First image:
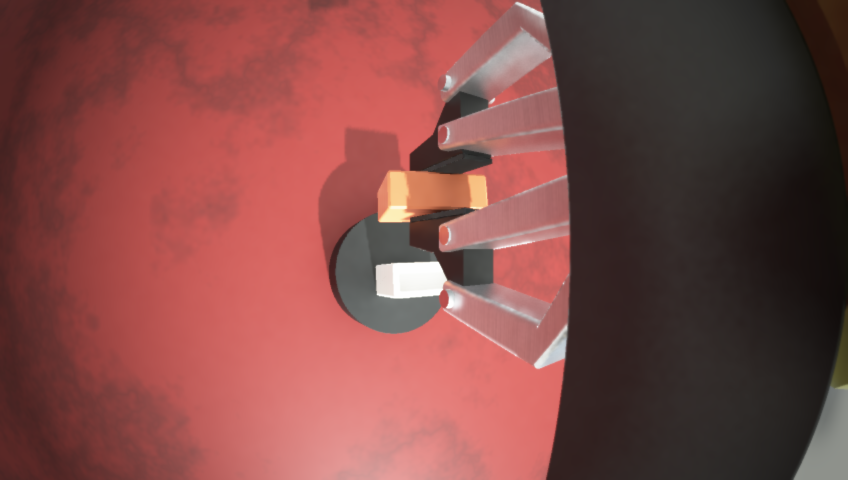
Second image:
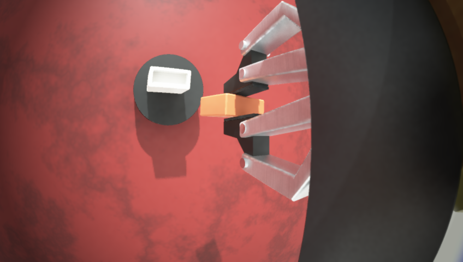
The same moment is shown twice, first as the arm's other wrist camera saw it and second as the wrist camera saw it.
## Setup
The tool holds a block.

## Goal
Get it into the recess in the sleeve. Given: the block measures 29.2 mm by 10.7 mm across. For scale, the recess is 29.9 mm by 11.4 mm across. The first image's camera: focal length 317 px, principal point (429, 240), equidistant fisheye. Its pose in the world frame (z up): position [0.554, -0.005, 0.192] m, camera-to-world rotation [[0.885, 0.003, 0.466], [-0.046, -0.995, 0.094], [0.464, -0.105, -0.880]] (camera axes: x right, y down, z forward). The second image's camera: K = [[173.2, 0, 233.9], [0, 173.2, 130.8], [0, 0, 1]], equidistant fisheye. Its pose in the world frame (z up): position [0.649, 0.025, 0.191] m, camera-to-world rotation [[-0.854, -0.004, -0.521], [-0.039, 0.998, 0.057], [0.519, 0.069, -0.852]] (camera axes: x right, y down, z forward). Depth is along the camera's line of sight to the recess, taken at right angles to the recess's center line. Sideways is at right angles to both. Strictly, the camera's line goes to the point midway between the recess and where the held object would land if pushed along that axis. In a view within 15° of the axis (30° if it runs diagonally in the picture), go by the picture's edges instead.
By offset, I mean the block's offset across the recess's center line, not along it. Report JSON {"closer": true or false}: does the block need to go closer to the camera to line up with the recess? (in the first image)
{"closer": false}
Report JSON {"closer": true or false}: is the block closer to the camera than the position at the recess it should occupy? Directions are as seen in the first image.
{"closer": true}
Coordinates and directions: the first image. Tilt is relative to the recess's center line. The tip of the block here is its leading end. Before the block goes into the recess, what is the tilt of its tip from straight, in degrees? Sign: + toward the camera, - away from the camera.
-12°
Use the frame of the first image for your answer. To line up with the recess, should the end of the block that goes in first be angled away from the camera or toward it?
toward
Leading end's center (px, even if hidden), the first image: (419, 206)
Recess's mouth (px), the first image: (426, 279)
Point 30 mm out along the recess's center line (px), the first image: (459, 279)
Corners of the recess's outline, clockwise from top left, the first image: (398, 268), (451, 266), (452, 288), (399, 292)
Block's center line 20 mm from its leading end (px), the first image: (437, 192)
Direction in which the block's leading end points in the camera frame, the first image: [-0.28, 0.10, 0.96]
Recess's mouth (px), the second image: (170, 77)
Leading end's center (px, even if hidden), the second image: (220, 108)
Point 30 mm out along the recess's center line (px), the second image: (178, 68)
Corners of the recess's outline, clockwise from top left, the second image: (153, 69), (187, 73), (186, 86), (151, 83)
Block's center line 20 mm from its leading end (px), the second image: (243, 107)
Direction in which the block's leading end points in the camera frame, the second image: [-0.68, -0.07, 0.73]
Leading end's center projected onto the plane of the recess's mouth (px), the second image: (196, 111)
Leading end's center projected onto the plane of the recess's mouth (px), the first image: (378, 225)
